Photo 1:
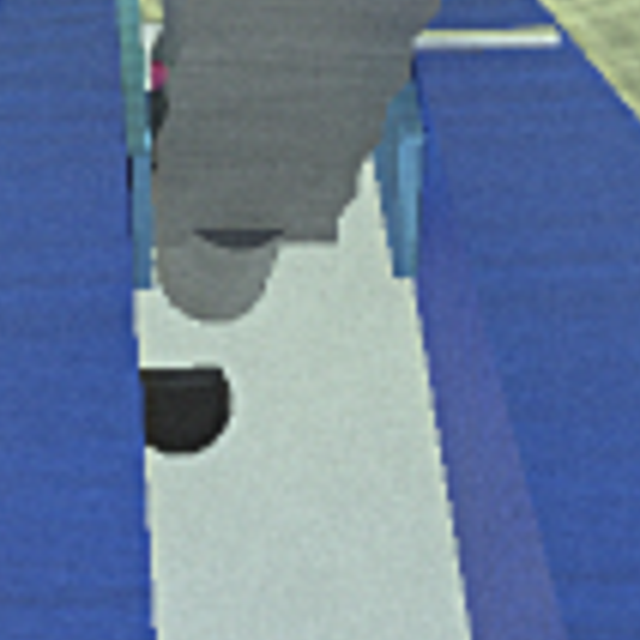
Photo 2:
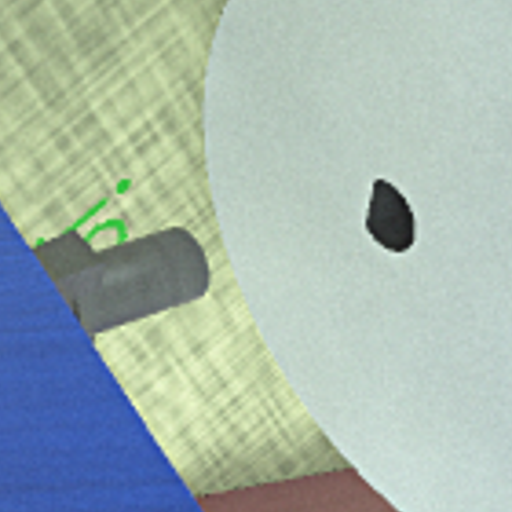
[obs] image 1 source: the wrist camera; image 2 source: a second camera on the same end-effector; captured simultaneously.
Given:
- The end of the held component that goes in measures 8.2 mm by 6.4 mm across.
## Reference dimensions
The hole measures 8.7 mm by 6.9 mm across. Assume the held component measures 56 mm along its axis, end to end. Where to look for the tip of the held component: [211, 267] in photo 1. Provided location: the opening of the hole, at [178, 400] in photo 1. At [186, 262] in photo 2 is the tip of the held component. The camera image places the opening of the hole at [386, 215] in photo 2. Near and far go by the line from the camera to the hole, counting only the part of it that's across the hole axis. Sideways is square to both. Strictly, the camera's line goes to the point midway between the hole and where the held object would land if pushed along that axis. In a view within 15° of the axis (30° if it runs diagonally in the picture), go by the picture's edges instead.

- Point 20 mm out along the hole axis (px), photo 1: [187, 326]
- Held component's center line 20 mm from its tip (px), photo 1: [242, 168]
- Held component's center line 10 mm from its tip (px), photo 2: [109, 287]
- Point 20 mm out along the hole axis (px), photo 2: [243, 269]
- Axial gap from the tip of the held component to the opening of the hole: 26 mm
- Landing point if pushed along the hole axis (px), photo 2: [373, 192]
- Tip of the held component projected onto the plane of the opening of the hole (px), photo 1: [196, 370]

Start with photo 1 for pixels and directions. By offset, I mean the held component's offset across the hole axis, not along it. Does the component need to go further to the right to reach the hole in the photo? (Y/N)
N

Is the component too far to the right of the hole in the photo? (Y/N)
Y

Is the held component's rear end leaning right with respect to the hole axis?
Yes

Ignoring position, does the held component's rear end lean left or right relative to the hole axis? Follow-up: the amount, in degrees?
3 degrees right

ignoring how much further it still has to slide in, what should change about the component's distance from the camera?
make it closer

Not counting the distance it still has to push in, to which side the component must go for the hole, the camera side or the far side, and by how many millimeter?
To the camera side, 3 mm.
